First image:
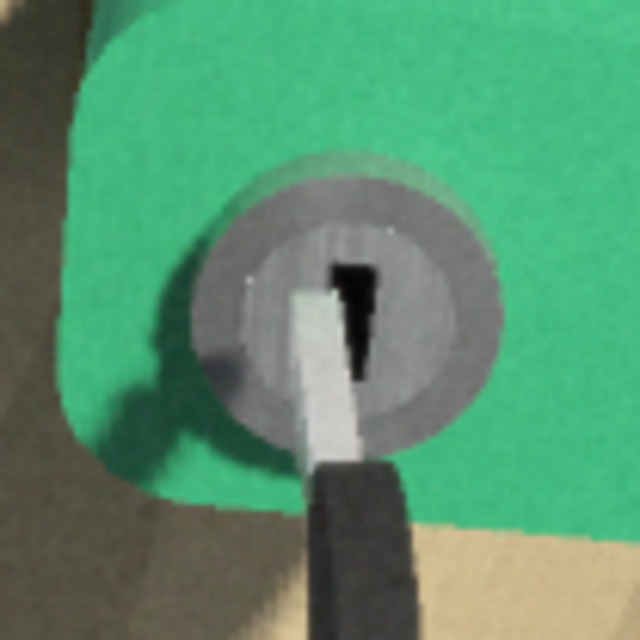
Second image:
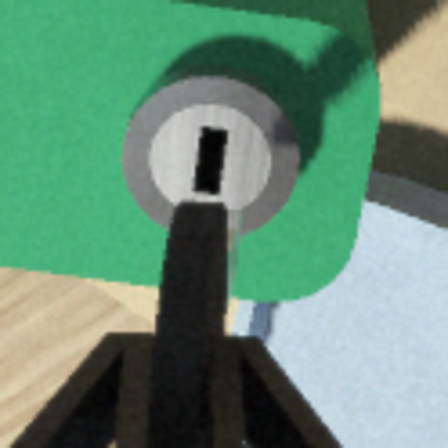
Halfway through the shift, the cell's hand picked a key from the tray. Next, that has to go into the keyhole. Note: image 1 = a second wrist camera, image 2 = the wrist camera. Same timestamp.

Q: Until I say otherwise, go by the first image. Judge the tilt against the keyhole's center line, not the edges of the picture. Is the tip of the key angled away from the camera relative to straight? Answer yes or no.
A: no

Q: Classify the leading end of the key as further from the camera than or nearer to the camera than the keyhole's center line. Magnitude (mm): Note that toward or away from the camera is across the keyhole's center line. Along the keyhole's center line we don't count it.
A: 4.1 mm nearer
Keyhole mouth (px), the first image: (348, 322)
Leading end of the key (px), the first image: (311, 320)
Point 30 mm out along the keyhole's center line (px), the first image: (361, 553)
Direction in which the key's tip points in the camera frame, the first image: [-0.11, -0.62, 0.78]
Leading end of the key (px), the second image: (228, 224)
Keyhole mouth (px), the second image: (210, 161)
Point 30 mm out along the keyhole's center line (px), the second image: (196, 280)
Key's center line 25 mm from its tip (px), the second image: (207, 305)
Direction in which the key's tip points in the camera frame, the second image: [0.08, -0.31, 0.95]
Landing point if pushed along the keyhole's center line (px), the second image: (230, 193)
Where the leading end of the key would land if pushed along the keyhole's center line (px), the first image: (310, 265)
